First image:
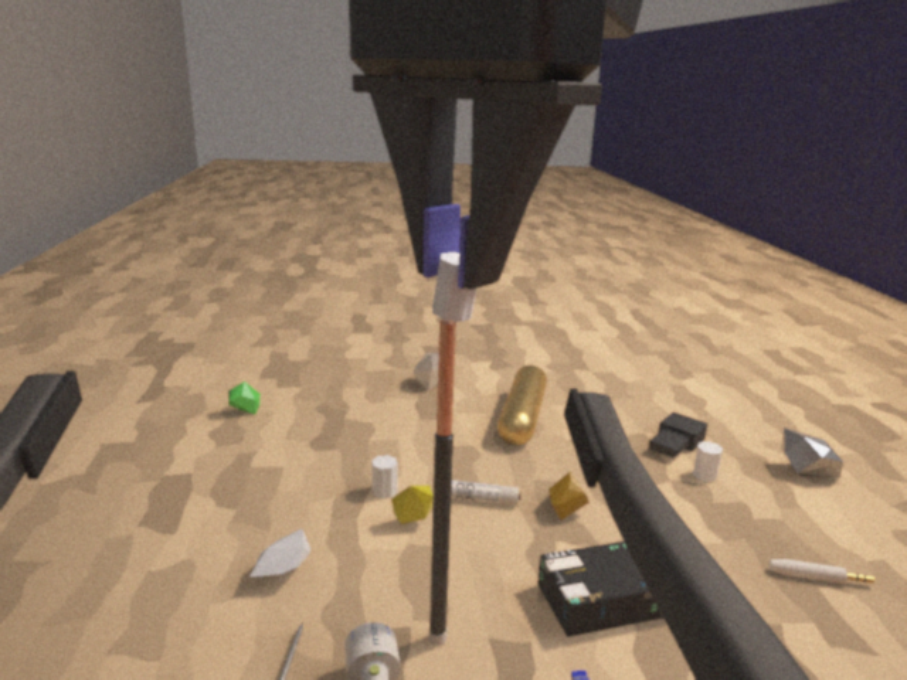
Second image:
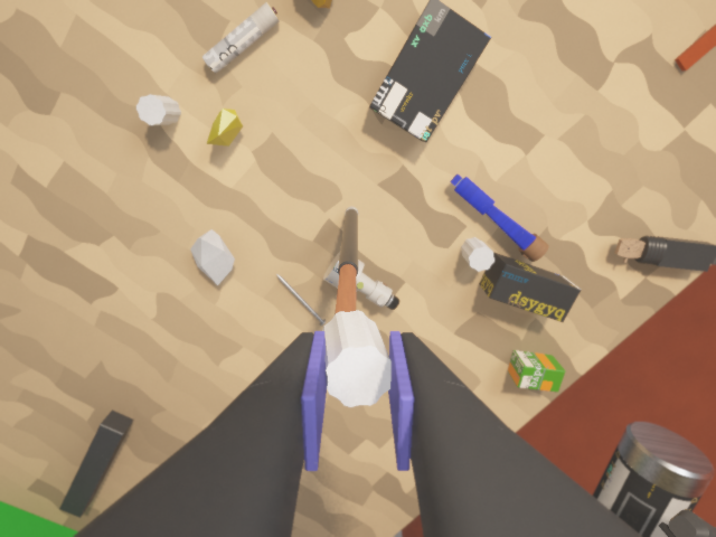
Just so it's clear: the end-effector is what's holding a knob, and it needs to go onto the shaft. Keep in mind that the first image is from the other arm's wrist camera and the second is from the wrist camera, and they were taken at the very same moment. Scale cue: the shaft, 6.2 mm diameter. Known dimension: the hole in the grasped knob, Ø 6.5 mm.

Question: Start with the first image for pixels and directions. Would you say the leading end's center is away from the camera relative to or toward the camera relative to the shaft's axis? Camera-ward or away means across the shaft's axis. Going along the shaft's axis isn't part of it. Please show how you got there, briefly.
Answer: The first image: leading end at (451, 314), shaft at (447, 319)
The second image: leading end at (349, 336), shaft at (344, 332)
Let g be the gap along the axis, d the offset away from the first image's camera, and s the offset to the right in the first image
s ≈ 1.2 mm
In the first image it looks 1.9 mm out along the axis: 0.94 g + 0.33 d = 1.9
In the second image it looks 0.9 mm out along the axis: 0.47 g - 0.6 d - 0.65 s = 0.9
Solving: g = 2.4 mm, d = -1.0 mm
So: Toward
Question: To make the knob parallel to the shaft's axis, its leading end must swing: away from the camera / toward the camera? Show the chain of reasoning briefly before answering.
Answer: If it were straight, the knob would be seen about 71° from end-on
It's seen about 69° from end-on
Its back end leans 71 - 69 = 2° toward the camera, so its leading end points away from the camera
So: Toward
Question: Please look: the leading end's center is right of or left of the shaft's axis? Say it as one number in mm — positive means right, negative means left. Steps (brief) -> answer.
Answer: Leading end at (451, 314), shaft at (447, 319)
Gap along the axis ≈ 2.4 mm
Pushed straight on, it lands at (451, 320)
Its miss has a component of 3.2 px right
Scale that way ≈ 2.75 px/mm
Offset = 3.2 / 2.75 = 1.2 mm
So: 1.2
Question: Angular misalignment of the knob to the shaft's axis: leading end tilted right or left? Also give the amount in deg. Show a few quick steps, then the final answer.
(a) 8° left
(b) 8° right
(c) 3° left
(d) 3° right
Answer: Leading end at (451, 314)
10 mm back along its center line: (455, 288)
If it were straight, that would be at (452, 287)
The difference has a component of 3.8 px right
At about 2.8 px/mm, that's 3.8 / 2.8 = 1.4 mm
Its back end leans asin(1.4 / 10) = 8° that way, so its leading end points left
So: a
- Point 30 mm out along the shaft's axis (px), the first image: (450, 238)
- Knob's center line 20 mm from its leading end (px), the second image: (359, 375)
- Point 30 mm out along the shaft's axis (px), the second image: (339, 403)
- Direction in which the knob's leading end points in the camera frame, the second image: [-0.12, -0.25, 0.96]
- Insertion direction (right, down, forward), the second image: [0.00, -0.32, 0.95]
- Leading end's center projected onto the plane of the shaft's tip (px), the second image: (350, 331)
